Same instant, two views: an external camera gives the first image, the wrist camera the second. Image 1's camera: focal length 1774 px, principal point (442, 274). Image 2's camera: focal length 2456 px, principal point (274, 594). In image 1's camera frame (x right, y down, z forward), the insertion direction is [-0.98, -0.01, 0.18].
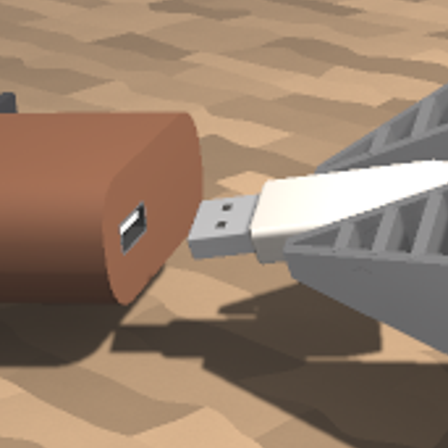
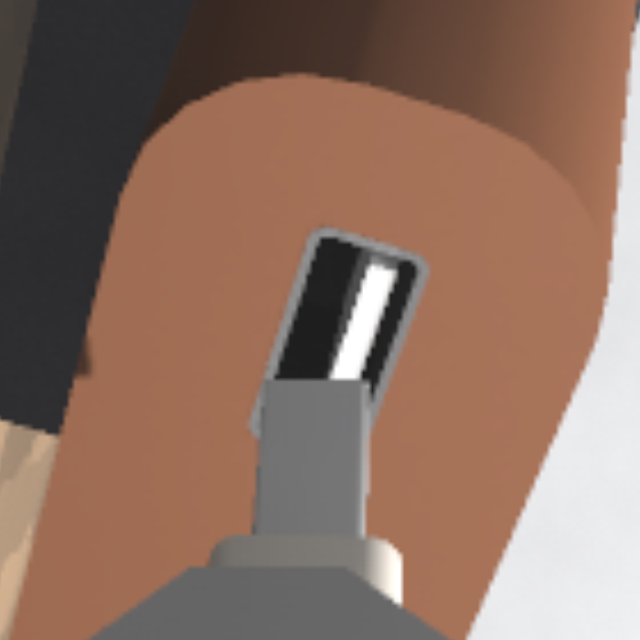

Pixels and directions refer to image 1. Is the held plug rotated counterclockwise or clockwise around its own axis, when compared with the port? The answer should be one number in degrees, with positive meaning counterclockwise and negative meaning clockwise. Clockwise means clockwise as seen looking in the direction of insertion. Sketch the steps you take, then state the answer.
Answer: Across its tip, its midline runs from (193, 219) to (200, 240)
Matched to the port, that would run from (194, 218) to (199, 242)
So it's rolled about 15° counterclockwise
Answer: 15

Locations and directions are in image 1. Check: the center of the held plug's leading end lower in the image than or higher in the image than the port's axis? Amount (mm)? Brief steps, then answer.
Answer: Tip at (197, 230), port at (133, 227)
Gap along the axis ≈ 12.6 mm
Pushed straight in, it lands at (129, 230)
Its miss has a component of 2.3 px down in the image
Scale that way ≈ 5.65 px/mm
Offset = 2.3 / 5.65 = 0.4 mm
Answer: 0.4 mm lower

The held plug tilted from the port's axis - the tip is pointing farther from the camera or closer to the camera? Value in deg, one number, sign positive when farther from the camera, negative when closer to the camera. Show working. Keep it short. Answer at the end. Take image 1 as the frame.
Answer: If it were straight, the held plug would be seen about 72° from end-on
It's seen about 70° from end-on
Its tail end leans 72 - 70 = 2° closer to the camera, so its tip points farther from the camera
Answer: 2

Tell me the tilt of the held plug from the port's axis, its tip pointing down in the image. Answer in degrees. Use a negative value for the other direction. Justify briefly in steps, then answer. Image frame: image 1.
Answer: Tip at (197, 230)
30 mm back along its center line: (360, 210)
If it were straight, that would be at (363, 230)
The difference has a component of 20.4 px up in the image
At about 5.82 px/mm, that's 20.4 / 5.82 = 3.5 mm
Its tail end leans asin(3.5 / 30) = 7° that way, so its tip points down in the image
Answer: 7

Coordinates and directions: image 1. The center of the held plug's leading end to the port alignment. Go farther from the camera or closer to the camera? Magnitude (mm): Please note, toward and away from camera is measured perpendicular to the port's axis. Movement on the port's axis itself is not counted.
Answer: 2.0 mm farther
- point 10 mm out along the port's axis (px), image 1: (186, 227)
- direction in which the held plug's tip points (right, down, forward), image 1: [-0.97, 0.11, 0.21]
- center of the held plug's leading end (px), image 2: (316, 481)
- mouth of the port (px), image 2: (336, 350)
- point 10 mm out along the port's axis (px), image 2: (306, 477)
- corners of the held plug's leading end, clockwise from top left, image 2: (263, 374), (369, 376), (365, 581), (267, 578)
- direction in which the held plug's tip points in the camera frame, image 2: [0.05, -0.69, 0.72]
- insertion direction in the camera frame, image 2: [0.16, -0.65, 0.74]
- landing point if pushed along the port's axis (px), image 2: (353, 320)
